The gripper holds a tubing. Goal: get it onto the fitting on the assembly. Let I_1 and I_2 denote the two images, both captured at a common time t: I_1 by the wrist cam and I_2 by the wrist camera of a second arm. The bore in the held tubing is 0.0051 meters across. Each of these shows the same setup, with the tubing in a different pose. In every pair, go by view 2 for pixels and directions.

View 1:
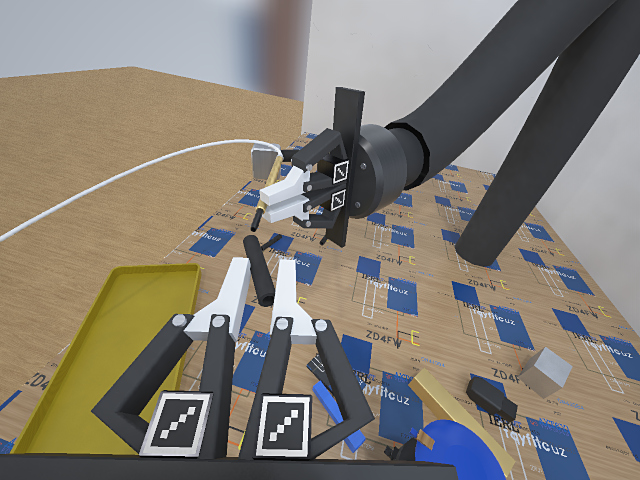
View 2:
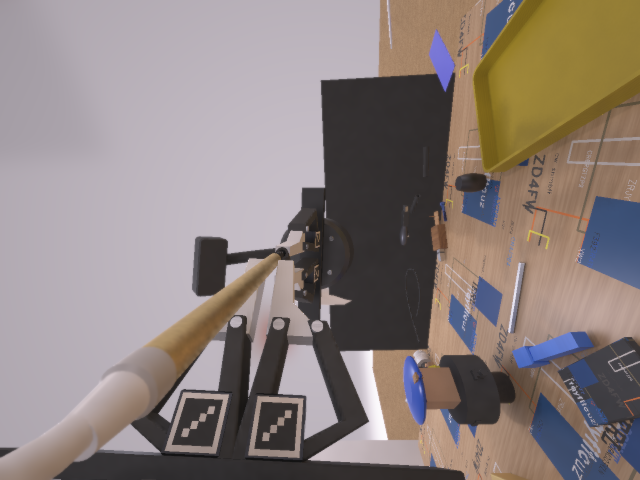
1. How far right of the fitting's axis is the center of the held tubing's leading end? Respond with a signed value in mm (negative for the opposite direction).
-0.9
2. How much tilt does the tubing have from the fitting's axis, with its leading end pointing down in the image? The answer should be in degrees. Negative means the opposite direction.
-22
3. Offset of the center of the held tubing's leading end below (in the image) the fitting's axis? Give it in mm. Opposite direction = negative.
+1.1
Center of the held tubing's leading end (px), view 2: [281, 253]
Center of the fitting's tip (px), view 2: [280, 254]
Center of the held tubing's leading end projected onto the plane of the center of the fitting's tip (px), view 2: [279, 255]
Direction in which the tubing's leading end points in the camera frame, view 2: [0.04, -0.30, -0.95]
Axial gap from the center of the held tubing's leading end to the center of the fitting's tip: 12.3 mm

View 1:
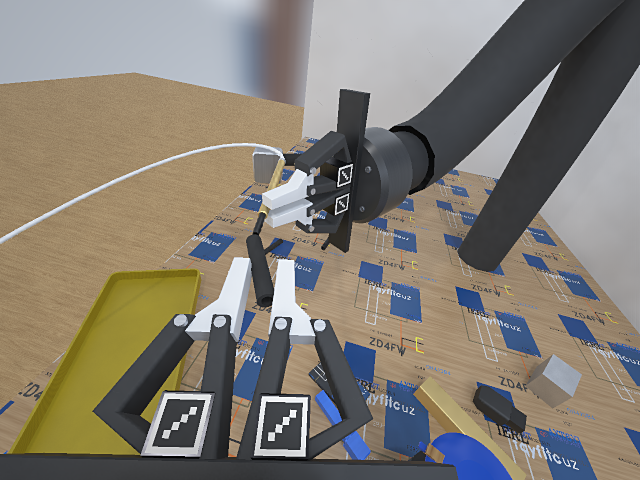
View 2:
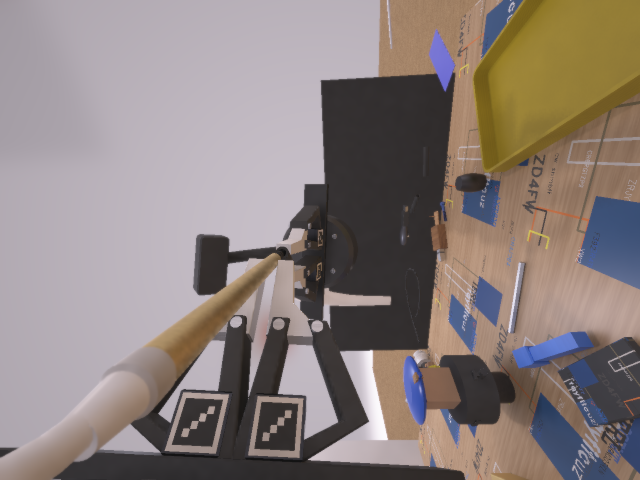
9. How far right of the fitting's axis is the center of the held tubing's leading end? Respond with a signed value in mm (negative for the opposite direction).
+0.1
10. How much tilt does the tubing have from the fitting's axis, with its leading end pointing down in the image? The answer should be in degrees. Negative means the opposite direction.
-19
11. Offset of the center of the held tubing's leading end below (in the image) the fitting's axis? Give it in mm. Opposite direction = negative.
0.0
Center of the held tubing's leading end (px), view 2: [282, 252]
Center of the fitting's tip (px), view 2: [280, 254]
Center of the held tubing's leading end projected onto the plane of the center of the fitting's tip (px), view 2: [280, 254]
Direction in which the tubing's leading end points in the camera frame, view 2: [0.02, -0.25, -0.97]
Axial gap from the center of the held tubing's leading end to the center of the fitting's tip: 5.6 mm

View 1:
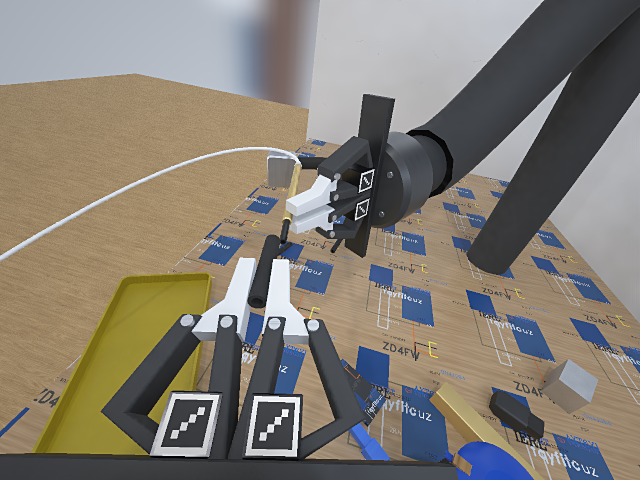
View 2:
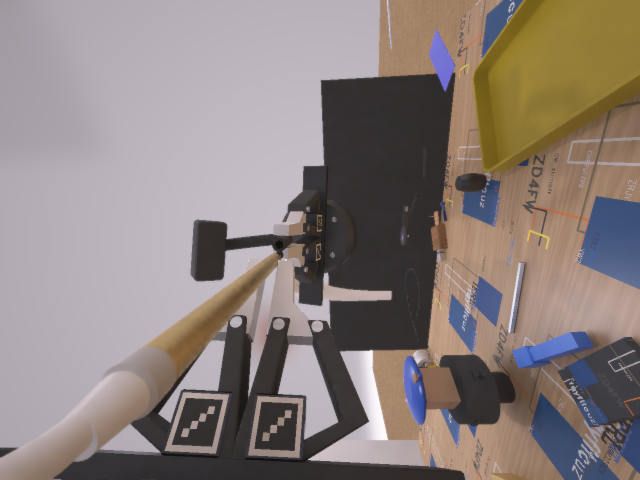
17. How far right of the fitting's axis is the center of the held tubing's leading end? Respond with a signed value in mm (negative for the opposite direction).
-1.0
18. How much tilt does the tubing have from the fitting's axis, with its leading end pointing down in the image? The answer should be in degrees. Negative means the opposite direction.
0
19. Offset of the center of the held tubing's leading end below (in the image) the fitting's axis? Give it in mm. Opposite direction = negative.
-5.4
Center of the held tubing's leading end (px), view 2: [278, 244]
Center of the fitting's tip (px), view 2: [280, 254]
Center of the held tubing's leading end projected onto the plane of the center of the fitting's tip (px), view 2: [278, 244]
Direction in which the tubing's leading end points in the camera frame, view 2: [0.01, 0.07, -1.00]
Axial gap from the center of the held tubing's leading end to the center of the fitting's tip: 0.4 mm

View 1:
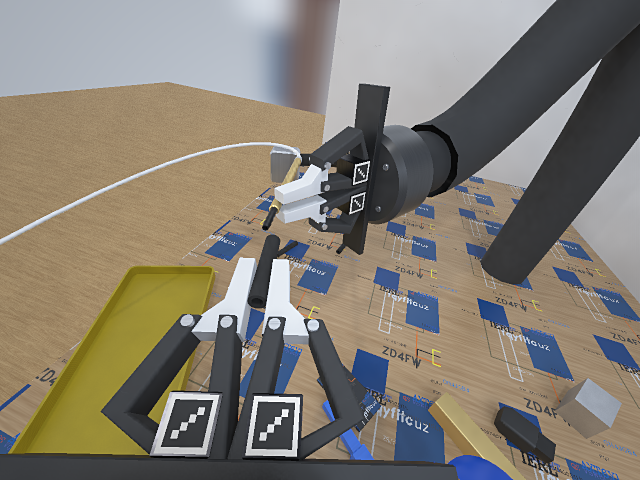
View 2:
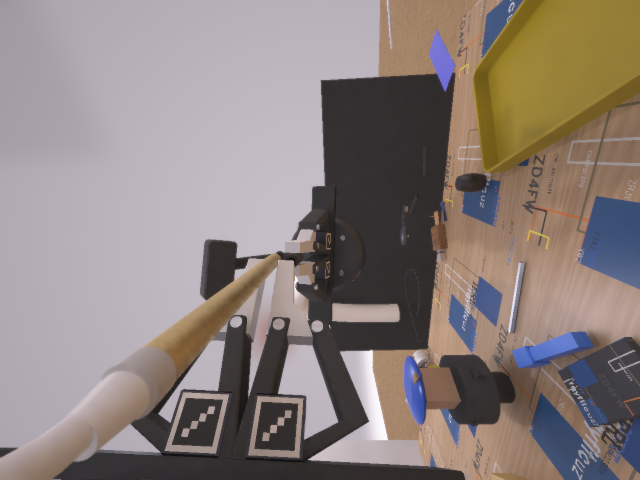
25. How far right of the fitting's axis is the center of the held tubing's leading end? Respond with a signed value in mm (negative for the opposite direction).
+6.1
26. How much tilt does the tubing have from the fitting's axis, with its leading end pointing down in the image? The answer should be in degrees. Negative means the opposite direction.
-5
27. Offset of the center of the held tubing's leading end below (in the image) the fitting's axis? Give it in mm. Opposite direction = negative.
+4.9
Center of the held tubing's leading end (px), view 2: [291, 261]
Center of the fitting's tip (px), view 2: [280, 254]
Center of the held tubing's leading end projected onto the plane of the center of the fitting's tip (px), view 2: [290, 262]
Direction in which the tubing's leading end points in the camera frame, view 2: [-0.01, -0.01, -1.00]
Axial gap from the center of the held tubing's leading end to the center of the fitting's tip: 2.3 mm

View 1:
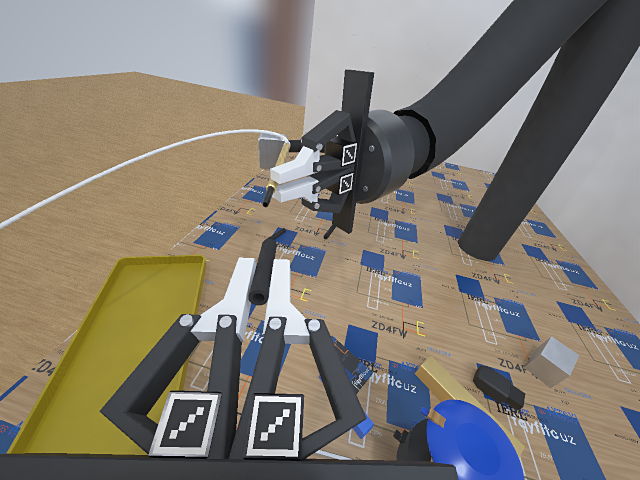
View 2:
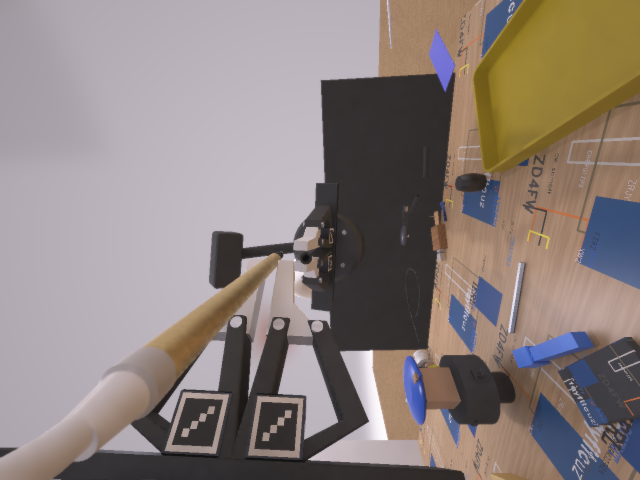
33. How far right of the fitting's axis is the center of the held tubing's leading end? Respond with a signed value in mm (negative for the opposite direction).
+14.2
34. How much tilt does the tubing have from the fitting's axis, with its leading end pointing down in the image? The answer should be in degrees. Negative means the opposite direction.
-3
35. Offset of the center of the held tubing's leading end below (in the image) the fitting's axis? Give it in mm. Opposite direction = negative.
+5.7
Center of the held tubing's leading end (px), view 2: [305, 258]
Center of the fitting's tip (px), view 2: [280, 254]
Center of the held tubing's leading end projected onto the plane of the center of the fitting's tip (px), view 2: [304, 263]
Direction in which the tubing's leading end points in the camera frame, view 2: [0.14, 0.01, -0.99]
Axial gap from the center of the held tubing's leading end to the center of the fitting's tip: 21.3 mm

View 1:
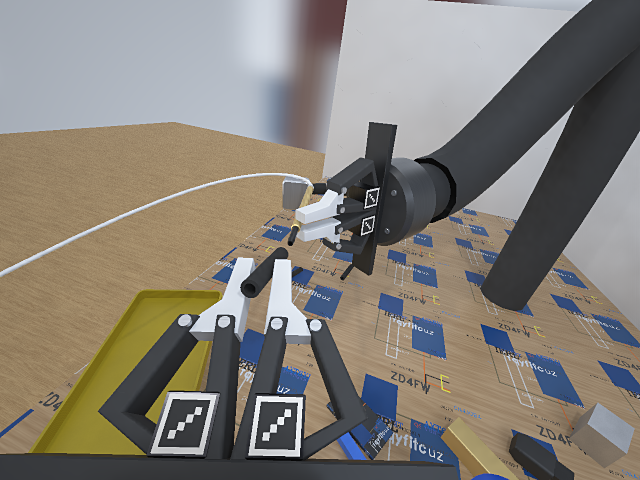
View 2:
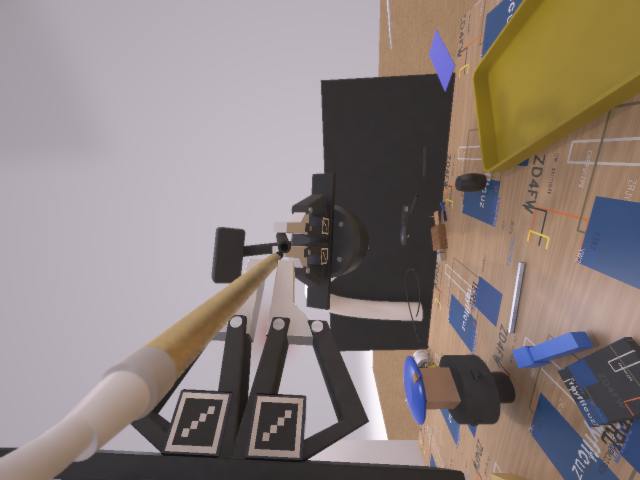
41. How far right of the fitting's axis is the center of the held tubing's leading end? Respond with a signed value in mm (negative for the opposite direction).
+0.9
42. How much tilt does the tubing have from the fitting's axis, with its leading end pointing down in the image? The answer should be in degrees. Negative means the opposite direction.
+6
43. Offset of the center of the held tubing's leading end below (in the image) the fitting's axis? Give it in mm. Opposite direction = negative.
-2.9
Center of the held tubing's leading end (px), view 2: [284, 247]
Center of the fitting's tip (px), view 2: [280, 254]
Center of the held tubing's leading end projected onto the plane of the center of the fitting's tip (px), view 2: [282, 249]
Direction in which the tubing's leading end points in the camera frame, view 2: [0.19, 0.17, -0.97]
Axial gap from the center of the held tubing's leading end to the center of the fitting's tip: 12.1 mm
